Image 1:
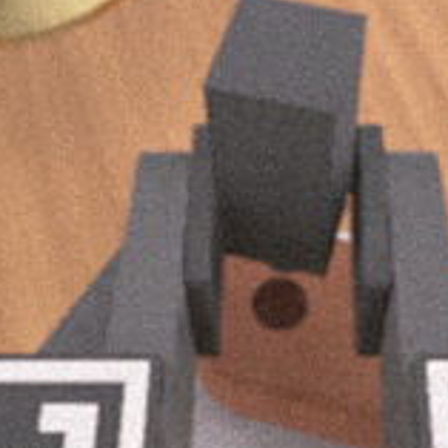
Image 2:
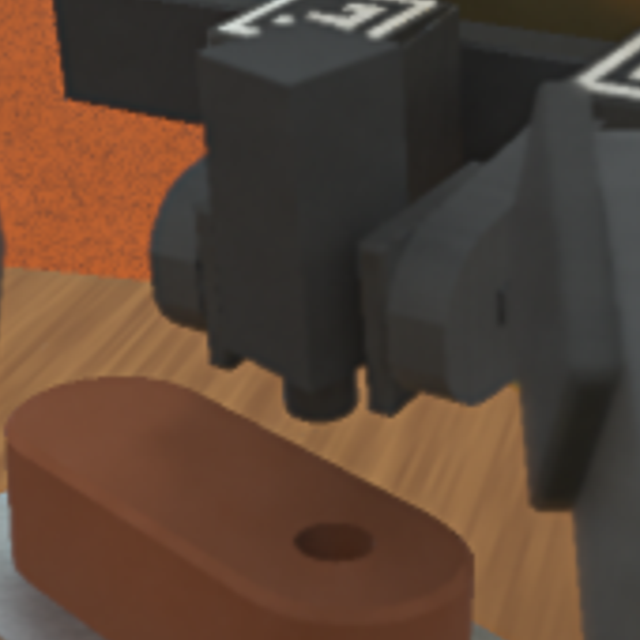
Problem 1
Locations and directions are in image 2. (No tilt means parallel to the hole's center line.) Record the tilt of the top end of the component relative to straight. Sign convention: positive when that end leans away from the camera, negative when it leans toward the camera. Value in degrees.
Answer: -6.3°
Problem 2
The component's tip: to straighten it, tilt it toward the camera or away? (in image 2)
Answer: Toward, by 6.3°.
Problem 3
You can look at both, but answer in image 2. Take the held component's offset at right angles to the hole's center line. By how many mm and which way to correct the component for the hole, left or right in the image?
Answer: 1.3 mm right
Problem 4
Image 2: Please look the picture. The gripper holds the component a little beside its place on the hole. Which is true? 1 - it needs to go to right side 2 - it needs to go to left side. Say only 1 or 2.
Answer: 1
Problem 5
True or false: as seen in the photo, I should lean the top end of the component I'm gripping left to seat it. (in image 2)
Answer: False
